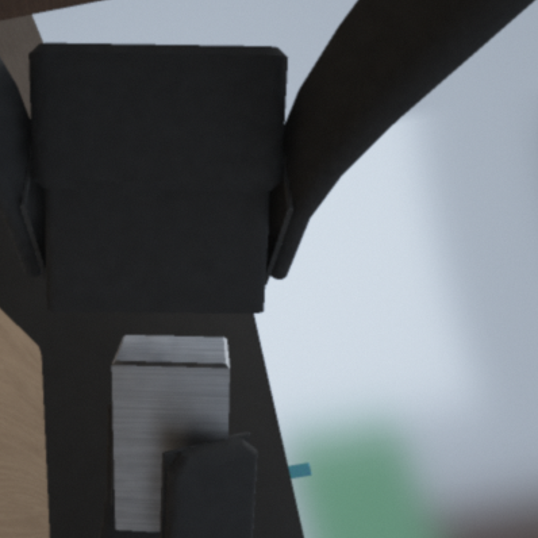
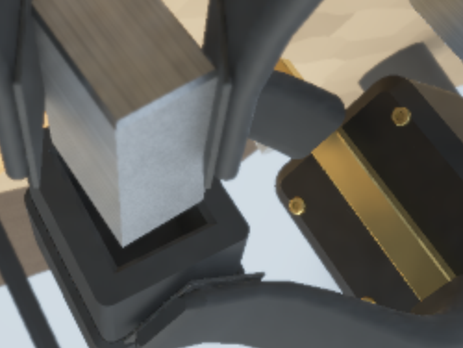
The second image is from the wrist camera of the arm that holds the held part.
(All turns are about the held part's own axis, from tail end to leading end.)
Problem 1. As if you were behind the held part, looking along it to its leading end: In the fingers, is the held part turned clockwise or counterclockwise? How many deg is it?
32 deg counterclockwise
